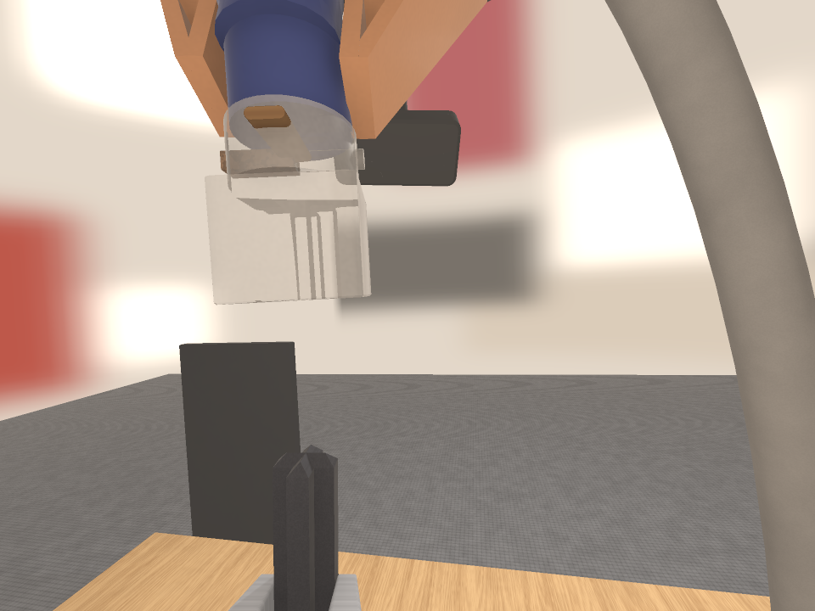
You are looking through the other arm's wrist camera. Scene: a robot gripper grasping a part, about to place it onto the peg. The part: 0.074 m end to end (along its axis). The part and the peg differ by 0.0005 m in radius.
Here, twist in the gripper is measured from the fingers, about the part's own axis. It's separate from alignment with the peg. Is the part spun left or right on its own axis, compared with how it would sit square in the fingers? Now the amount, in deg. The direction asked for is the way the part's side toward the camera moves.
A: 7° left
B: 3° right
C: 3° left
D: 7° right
B
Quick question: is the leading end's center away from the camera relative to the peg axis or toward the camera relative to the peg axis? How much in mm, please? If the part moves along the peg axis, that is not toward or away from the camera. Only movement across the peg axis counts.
3.9 mm toward
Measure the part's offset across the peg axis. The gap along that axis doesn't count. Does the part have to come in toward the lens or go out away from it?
out
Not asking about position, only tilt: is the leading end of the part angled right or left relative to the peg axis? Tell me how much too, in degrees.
3° right
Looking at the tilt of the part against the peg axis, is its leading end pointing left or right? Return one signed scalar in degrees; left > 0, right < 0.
-3
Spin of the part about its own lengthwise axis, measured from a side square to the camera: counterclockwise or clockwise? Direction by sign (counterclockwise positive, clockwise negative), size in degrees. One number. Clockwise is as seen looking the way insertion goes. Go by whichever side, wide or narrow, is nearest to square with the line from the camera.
-13
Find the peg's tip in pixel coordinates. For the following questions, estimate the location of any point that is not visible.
(305, 452)
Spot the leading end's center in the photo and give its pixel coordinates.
(305, 299)
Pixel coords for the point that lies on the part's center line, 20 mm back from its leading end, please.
(297, 185)
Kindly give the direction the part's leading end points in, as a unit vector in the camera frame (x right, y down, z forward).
[0.05, 1.00, 0.04]
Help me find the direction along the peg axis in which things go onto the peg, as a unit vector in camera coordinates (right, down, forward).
[0.00, 1.00, 0.03]
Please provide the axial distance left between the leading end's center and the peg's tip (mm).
29.1
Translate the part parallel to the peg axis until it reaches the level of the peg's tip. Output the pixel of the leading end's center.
(306, 461)
